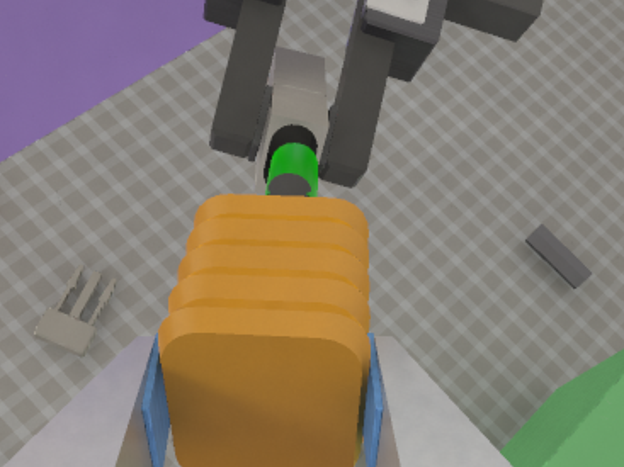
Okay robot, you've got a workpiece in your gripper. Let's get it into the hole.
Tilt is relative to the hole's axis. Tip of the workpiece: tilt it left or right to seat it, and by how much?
Left by 3°
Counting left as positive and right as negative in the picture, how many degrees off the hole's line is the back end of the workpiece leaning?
3°
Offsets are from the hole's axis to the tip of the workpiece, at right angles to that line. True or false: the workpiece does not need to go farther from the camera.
False
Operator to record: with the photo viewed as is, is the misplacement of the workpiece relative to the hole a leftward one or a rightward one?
Rightward
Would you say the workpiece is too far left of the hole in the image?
No
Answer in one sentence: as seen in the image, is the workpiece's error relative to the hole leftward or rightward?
Its error is rightward.
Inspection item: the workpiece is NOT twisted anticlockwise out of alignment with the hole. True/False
False
